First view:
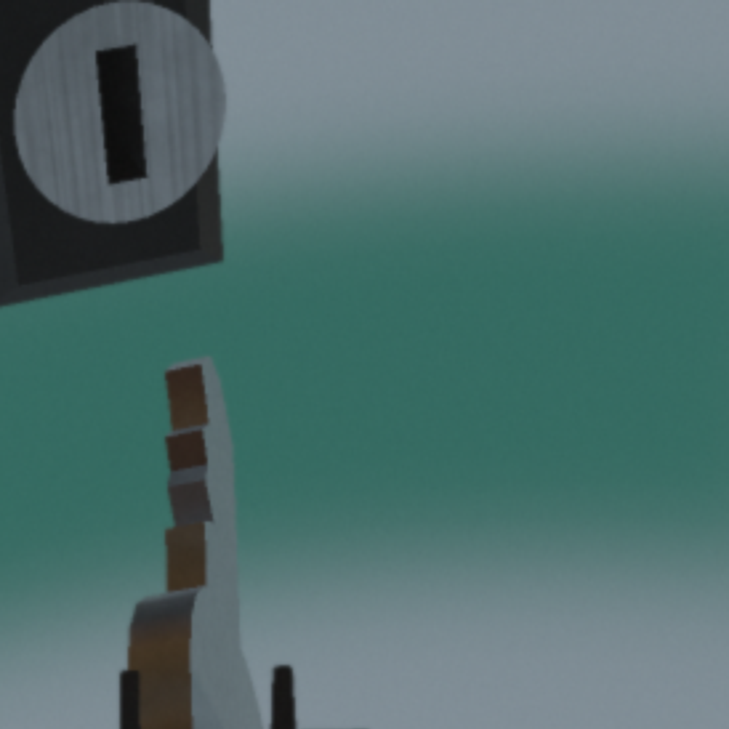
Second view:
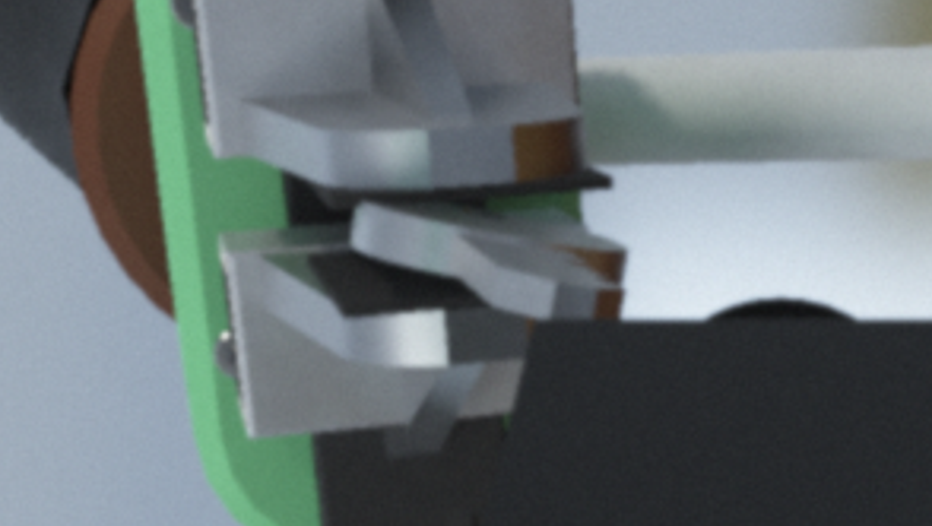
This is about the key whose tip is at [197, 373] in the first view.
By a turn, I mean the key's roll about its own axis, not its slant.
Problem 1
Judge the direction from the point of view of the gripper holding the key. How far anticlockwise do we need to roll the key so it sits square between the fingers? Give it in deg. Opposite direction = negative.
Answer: -14
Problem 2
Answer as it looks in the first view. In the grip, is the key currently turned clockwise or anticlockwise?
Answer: Anticlockwise
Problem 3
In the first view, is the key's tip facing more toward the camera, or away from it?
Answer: Away
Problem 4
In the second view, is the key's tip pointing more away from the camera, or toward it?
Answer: Toward
